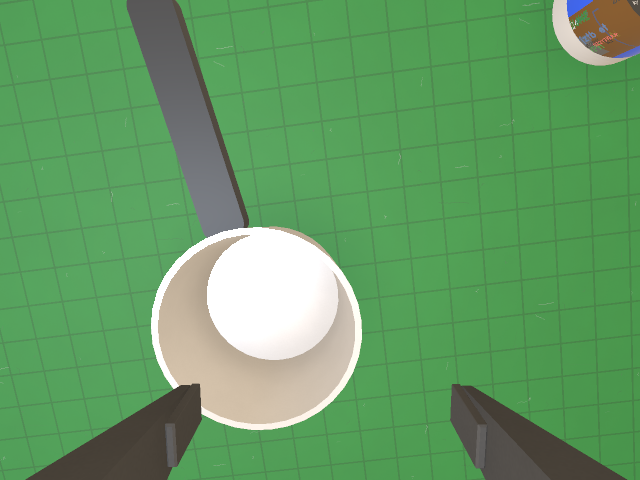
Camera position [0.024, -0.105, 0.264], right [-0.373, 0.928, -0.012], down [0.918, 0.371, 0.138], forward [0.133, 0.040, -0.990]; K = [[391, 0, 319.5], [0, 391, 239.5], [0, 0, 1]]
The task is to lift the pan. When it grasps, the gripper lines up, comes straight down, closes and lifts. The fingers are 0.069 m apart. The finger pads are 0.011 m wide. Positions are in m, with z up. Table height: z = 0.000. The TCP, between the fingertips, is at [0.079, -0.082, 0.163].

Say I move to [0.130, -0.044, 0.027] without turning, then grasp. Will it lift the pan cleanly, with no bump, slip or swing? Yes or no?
No
